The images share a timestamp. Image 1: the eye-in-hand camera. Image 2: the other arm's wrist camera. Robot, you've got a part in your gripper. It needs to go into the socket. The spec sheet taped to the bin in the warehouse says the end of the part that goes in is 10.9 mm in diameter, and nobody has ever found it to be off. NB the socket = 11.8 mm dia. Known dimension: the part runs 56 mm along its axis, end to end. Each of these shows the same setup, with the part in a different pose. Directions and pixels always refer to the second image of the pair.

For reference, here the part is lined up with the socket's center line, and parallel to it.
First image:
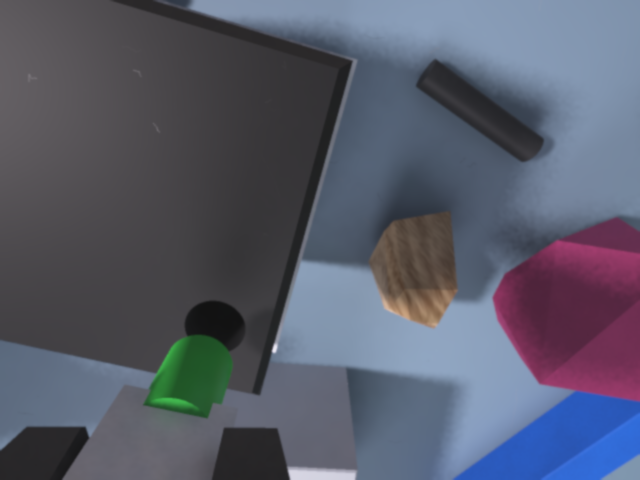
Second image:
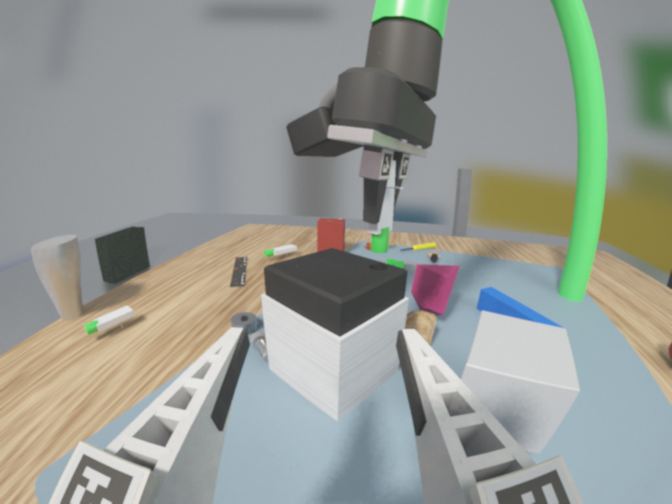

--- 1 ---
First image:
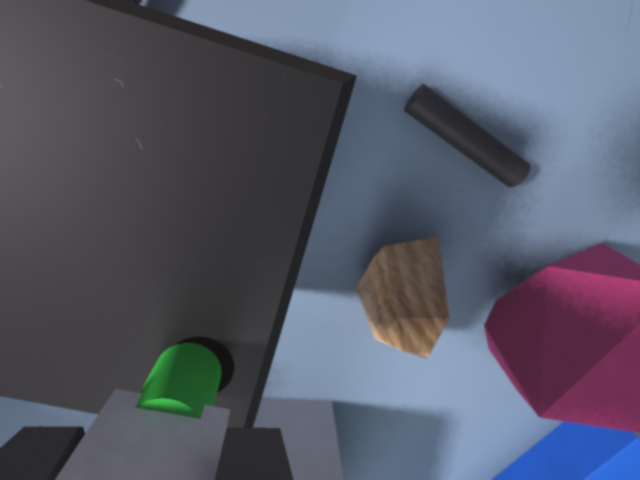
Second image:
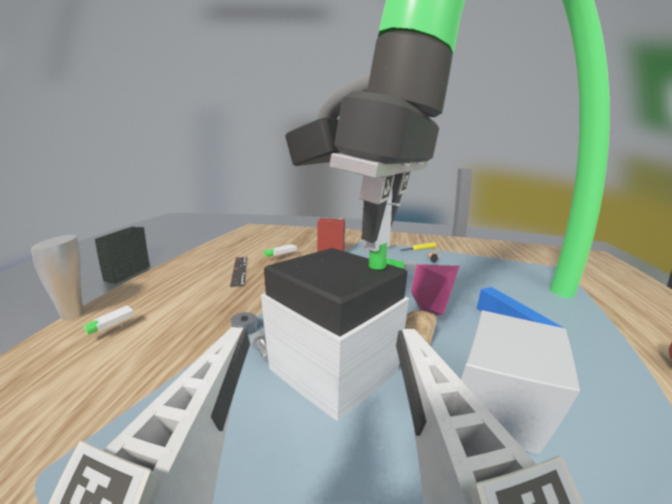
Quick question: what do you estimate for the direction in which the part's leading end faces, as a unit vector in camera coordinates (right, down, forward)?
[0.00, 0.96, 0.28]
